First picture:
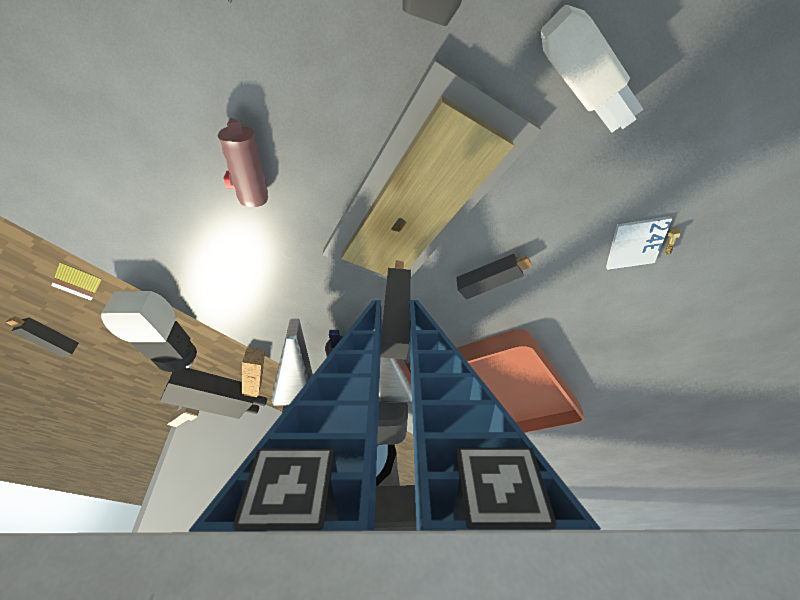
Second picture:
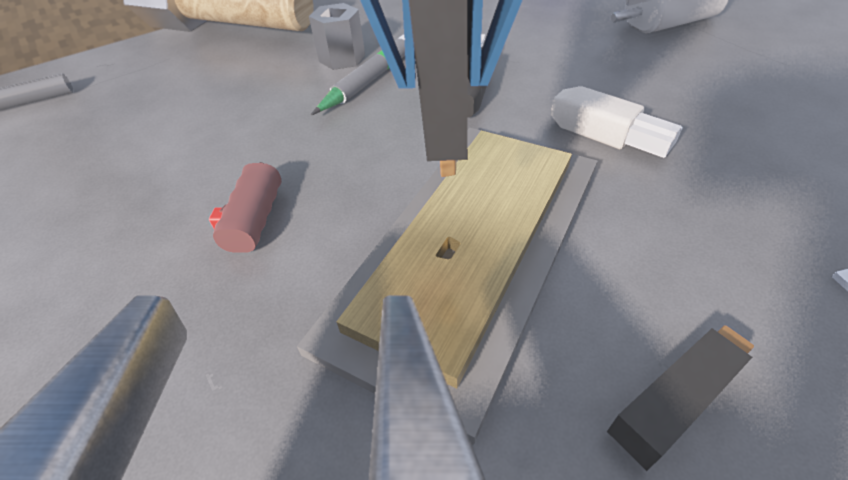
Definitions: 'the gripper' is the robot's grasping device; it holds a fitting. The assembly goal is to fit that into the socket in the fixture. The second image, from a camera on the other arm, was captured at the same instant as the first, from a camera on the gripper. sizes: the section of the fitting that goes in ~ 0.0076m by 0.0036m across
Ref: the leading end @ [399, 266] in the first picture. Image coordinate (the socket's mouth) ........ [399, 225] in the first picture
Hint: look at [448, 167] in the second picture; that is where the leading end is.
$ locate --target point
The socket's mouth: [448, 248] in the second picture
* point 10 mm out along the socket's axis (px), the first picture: [398, 240]
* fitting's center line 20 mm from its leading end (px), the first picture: [396, 304]
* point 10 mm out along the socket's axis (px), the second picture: [448, 223]
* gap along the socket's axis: 27.7 mm
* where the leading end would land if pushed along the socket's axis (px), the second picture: [449, 244]
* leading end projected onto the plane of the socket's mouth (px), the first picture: [399, 222]
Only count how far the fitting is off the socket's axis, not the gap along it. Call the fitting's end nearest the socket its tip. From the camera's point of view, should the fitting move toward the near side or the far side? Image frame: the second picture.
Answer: Toward the near side.
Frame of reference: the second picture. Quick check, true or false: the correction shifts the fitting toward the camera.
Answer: True
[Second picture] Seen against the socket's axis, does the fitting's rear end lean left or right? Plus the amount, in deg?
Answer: 2° left
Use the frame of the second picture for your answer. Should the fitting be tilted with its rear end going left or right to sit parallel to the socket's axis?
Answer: right
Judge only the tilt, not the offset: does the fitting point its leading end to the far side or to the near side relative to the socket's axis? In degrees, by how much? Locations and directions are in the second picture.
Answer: 0°
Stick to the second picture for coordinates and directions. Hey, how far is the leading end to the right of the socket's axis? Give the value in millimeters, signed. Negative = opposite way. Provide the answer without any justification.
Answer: 0.2
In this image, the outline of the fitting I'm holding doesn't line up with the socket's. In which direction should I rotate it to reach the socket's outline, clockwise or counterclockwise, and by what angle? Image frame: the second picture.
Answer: Clockwise, 25°.
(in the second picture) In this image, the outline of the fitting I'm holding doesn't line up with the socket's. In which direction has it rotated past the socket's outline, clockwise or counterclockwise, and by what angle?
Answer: Counterclockwise, 25°.
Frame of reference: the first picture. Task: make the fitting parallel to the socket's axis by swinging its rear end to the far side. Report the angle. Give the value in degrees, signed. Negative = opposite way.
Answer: 0
